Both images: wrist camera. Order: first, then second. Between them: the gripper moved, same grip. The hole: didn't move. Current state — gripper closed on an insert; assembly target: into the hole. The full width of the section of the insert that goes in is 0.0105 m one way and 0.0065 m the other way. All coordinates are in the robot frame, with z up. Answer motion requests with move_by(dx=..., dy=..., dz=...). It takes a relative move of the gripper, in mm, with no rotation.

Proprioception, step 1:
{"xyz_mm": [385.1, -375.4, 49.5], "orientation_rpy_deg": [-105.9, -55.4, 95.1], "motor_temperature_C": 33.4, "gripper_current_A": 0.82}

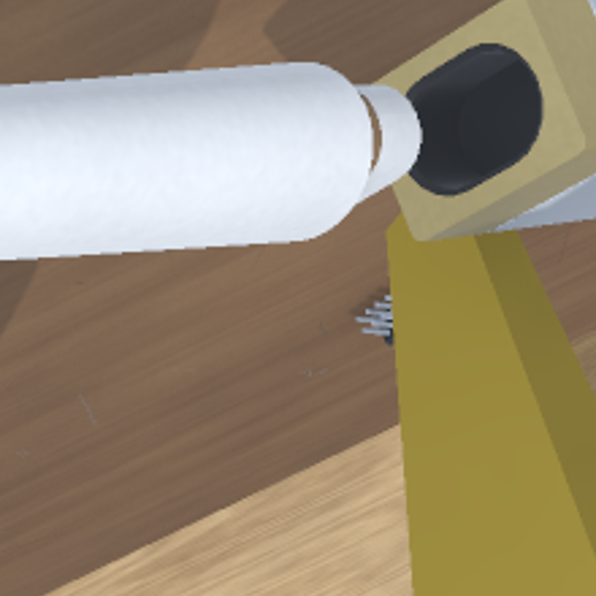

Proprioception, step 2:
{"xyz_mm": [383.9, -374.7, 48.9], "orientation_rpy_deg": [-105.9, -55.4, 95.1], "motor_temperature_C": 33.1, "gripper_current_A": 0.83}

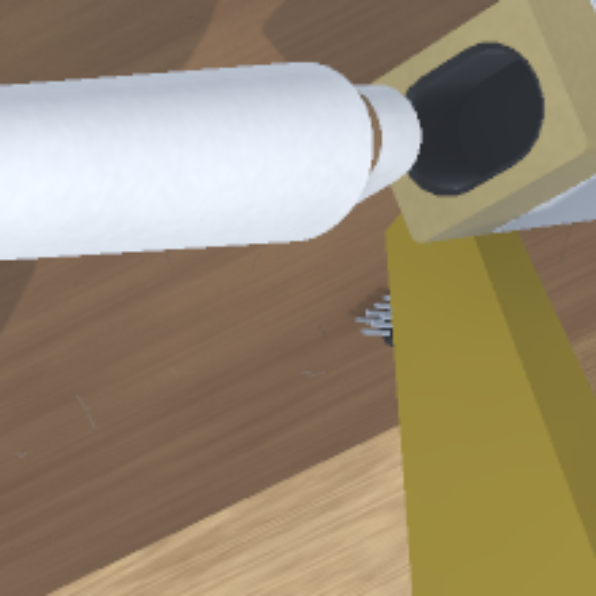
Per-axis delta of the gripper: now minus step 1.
[-1.2, 0.7, -0.6]
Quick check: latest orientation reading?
[-105.9, -55.4, 95.1]
